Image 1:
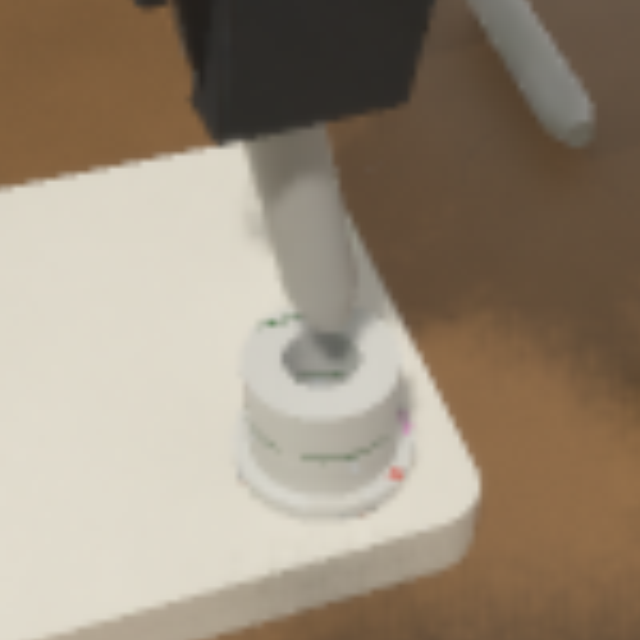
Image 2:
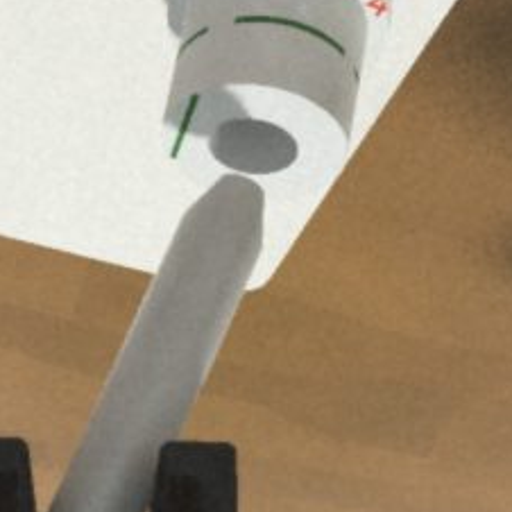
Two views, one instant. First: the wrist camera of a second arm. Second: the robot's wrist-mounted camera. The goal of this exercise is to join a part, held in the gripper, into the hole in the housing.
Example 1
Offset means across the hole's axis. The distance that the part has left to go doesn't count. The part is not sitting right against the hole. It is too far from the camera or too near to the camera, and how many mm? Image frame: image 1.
Too far from the camera, by 0.8 mm.
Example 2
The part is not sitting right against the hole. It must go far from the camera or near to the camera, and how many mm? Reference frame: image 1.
Near to the camera, by 0.8 mm.
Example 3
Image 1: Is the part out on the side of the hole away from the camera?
Yes
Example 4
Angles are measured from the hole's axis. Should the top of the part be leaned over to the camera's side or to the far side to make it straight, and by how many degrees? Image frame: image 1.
To the camera's side, 9 degrees.
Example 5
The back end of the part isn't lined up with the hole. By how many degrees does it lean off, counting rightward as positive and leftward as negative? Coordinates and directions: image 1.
-10°
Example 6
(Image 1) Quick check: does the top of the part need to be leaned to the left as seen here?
No.
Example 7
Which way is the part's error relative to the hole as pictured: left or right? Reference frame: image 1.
Right
